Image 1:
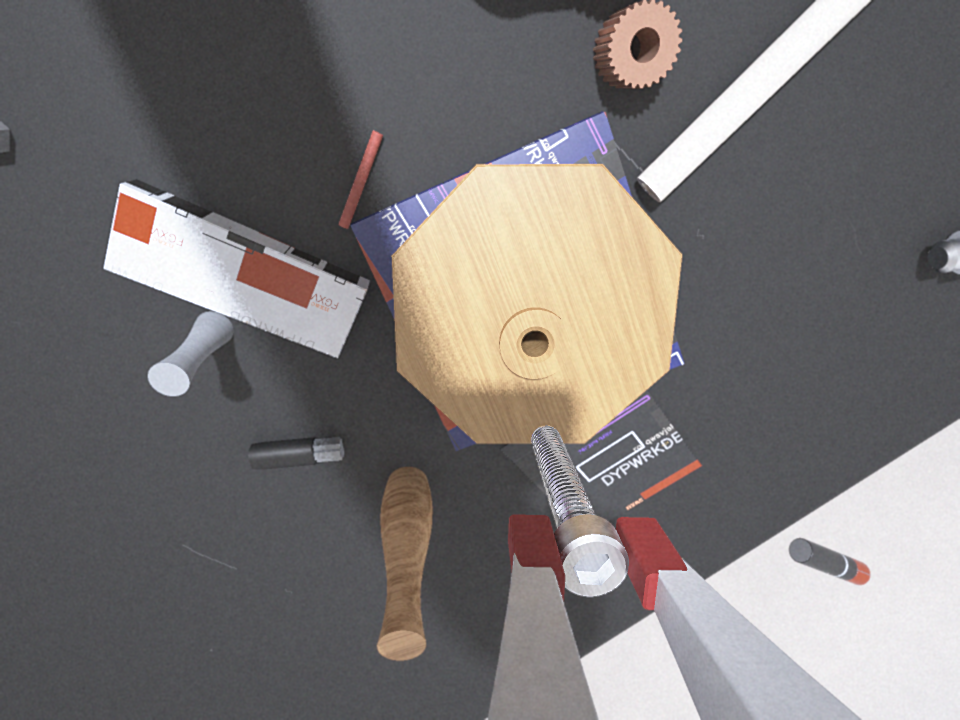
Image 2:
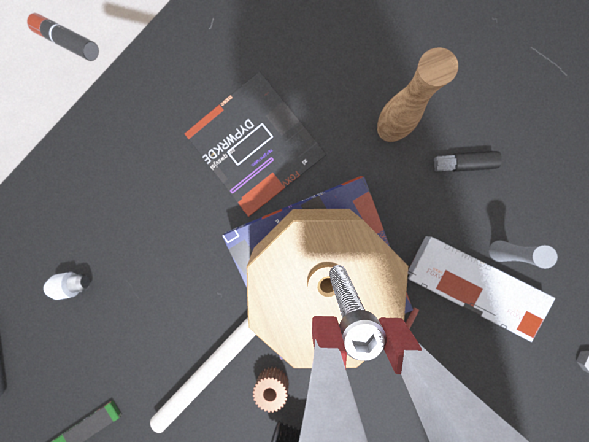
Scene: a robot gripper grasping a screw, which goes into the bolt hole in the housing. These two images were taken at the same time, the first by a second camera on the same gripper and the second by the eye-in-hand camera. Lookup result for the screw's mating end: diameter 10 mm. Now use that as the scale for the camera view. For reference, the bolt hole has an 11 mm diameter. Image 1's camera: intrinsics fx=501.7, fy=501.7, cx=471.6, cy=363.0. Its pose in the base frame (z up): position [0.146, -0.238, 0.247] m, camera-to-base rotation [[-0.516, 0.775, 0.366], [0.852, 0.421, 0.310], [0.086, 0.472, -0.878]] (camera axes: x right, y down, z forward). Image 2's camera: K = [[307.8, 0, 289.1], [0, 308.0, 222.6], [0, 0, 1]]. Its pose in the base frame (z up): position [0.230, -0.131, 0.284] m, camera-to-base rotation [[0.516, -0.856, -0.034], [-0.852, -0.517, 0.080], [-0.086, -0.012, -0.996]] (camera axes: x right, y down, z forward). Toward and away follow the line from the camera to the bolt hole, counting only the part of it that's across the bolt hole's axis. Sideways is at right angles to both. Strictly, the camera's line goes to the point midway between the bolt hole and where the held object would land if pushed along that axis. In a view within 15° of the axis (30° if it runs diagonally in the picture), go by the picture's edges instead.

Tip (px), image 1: (545, 438)
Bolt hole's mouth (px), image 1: (535, 345)
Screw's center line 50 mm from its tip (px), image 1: (577, 525)
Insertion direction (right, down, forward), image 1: [0.00, -0.28, 0.96]
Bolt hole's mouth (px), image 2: (328, 286)
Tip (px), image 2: (337, 273)
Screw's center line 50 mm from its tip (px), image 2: (355, 319)
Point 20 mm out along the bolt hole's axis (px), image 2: (332, 299)
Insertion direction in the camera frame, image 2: [0.00, -0.20, 0.98]
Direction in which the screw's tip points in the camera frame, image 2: [0.01, -0.20, 0.98]
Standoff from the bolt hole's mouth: 36.0 mm
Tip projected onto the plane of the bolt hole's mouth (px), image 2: (329, 253)
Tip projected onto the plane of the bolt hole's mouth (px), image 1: (533, 400)
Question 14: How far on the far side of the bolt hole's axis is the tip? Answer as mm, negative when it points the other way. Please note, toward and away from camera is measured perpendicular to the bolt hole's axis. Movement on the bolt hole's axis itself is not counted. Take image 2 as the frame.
-21.8
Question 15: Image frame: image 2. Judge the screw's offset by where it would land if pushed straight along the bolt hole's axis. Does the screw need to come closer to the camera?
No.
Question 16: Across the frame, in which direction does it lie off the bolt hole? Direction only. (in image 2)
right
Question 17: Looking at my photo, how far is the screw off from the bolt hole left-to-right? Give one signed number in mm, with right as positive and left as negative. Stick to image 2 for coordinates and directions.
+8.2 mm
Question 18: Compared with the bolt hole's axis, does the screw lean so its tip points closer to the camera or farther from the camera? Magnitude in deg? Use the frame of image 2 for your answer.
0°
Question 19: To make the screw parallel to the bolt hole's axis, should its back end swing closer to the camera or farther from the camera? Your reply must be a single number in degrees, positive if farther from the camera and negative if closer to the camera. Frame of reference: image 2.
0
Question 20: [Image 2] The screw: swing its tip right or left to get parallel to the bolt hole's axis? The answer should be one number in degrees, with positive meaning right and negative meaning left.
-1
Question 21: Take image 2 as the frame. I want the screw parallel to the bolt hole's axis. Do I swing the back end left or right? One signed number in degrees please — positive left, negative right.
-1
